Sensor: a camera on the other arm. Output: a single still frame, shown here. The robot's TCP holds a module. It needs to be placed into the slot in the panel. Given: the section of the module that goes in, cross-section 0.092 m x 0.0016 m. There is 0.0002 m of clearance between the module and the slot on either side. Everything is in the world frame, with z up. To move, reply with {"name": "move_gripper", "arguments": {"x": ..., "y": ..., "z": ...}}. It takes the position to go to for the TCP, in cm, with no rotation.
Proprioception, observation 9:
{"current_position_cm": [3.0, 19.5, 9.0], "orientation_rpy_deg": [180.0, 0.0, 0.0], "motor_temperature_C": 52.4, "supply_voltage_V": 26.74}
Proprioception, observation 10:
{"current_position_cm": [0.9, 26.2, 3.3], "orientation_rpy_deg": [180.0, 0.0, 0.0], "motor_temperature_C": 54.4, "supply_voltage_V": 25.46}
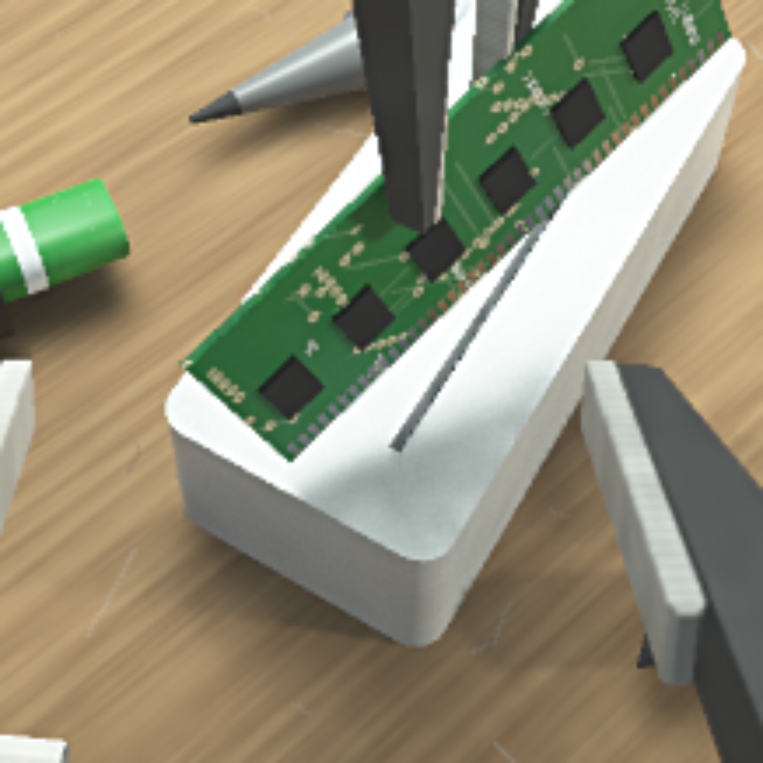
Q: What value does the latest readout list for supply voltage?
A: 25.46 V
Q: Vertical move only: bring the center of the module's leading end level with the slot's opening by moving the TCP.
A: {"name": "move_gripper", "arguments": {"x": 0.9, "y": 26.2, "z": 1.1}}
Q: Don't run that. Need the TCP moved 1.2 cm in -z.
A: {"name": "move_gripper", "arguments": {"x": 0.9, "y": 26.2, "z": 2.1}}
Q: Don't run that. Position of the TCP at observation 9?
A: [3.0, 19.5, 9.0]
